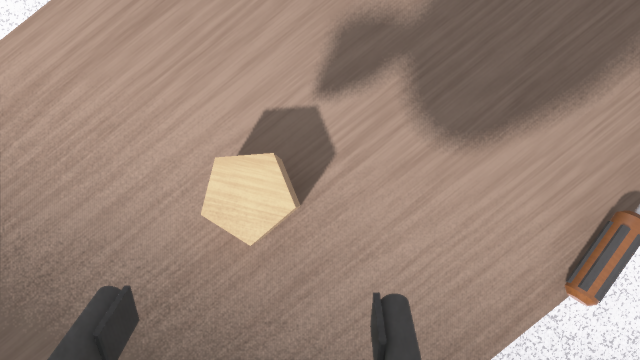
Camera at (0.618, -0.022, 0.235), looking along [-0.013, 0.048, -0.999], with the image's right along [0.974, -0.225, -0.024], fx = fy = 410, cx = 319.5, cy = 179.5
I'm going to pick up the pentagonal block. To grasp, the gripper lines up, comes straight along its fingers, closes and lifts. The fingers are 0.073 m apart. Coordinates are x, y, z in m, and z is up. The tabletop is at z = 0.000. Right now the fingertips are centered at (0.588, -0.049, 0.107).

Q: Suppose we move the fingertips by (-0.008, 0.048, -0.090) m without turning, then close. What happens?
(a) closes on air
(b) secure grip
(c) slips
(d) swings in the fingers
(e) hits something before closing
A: b

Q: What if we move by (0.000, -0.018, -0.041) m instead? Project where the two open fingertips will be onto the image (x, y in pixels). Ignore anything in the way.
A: (192, 320) and (371, 325)

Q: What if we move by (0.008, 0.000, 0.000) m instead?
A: (159, 297) and (396, 303)

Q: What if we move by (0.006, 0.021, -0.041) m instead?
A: (187, 222) and (364, 226)
